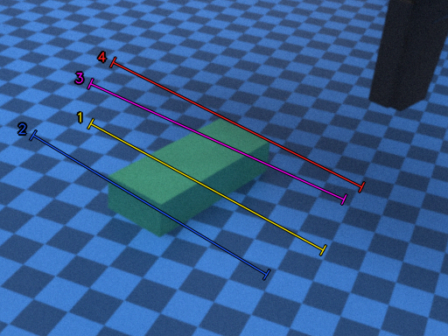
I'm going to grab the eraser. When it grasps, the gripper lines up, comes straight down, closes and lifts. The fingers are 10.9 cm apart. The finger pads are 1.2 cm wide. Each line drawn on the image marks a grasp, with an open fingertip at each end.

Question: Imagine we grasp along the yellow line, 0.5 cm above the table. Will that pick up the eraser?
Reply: Yes.
